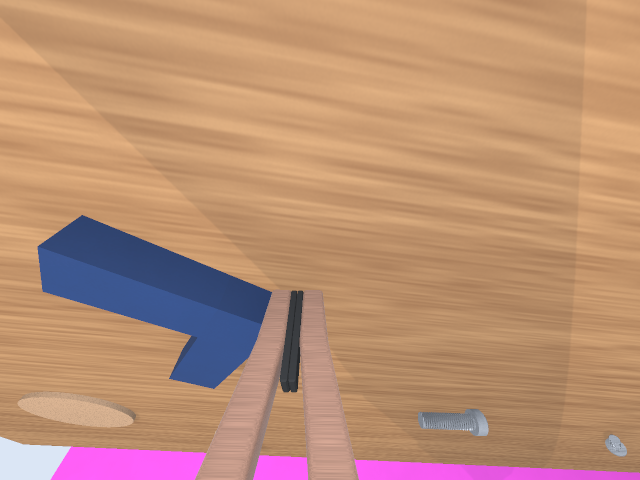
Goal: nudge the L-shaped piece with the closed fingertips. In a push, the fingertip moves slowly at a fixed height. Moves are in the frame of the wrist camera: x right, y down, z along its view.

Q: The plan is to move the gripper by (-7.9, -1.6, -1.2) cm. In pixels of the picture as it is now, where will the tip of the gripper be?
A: (78, 262)

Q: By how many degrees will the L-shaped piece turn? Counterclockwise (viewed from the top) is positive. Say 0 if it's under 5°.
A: 16
